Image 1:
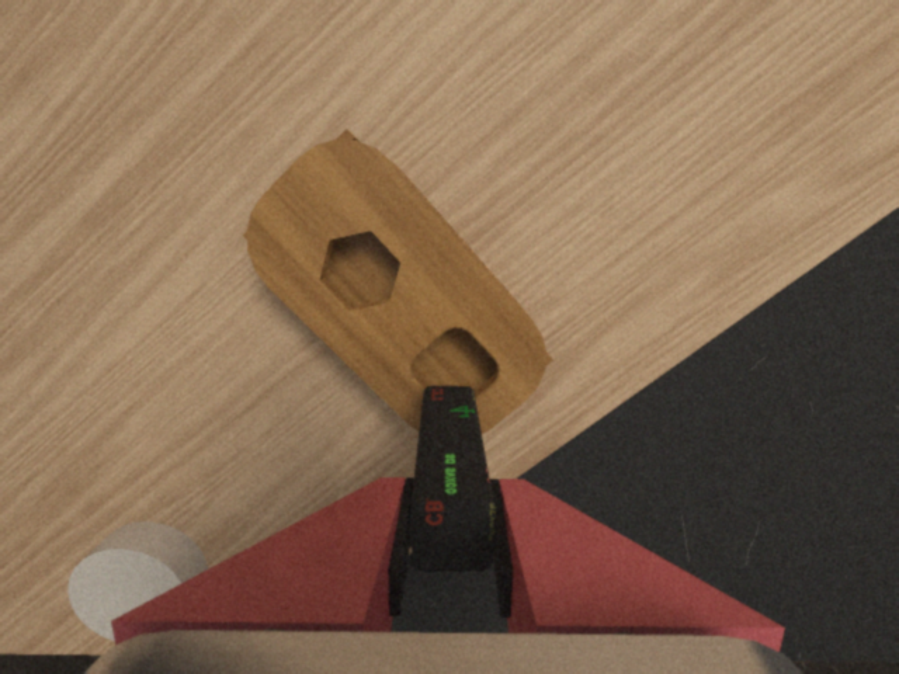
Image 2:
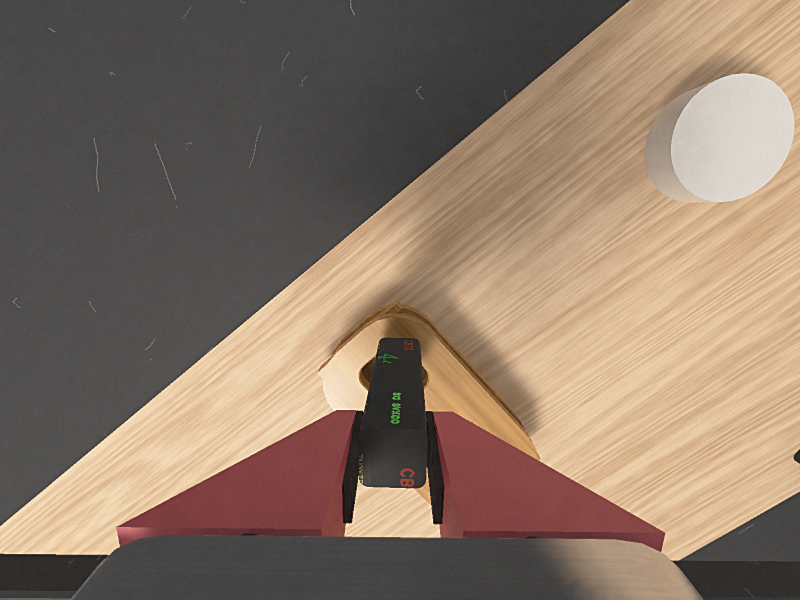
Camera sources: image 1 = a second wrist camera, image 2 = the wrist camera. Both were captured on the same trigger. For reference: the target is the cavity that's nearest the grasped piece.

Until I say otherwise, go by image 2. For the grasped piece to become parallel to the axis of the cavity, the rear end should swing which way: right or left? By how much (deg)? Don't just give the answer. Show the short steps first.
Leading end at [399, 357]
50 mm back along its center line: [394, 436]
If it were straight, that would be at [396, 435]
The difference has a component of 2.4 px left
At about 4.14 px/mm, that's 2.4 / 4.14 = 0.6 mm
Its rear end leans asin(0.6 / 50) = 1° that way, so its leading end points right
Answer: 1° right
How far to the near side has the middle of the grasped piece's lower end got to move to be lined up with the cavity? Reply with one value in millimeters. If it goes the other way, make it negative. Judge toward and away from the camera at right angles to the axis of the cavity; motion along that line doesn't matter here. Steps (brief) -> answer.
Image 2: leading end at [399, 357], cavity at [394, 377]
Image 1: leading end at [448, 409], cavity at [455, 370]
Let g be the gap along the axis, d the offset away from image 2's camera, and s the offset to the right in image 2
s ≈ 1.6 mm
In image 2 it looks -7.2 mm out along the axis: 0.42 g + 0.91 d - 0.01 s = -7.2
In image 1 it looks 11.4 mm out along the axis: 0.32 g - 0.94 d - 0.08 s = 11.4
Solving: g = 5.4 mm, d = -10.4 mm
Answer: -10.4
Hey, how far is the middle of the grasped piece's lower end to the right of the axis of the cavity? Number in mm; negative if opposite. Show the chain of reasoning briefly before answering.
Leading end at [399, 357], cavity at [394, 377]
Gap along the axis ≈ 5.5 mm
Pushed straight in, it lands at [399, 352]
Its miss has a component of 4.2 px right
Scale that way ≈ 2.62 px/mm
Offset = 4.2 / 2.62 = 1.6 mm
Answer: 1.6
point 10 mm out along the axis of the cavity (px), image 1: [455, 382]
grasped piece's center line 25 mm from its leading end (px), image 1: [449, 449]
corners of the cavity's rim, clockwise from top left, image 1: [403, 368], [457, 320], [506, 373], [452, 418]
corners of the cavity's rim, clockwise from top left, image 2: [353, 375], [396, 339], [434, 379], [392, 413]
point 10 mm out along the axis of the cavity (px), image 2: [393, 389]
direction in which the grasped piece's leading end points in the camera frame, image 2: [0.02, -0.24, 0.97]
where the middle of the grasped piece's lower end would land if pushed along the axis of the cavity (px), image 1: [448, 402]
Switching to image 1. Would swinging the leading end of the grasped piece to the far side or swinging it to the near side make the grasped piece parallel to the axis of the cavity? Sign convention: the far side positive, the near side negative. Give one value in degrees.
0
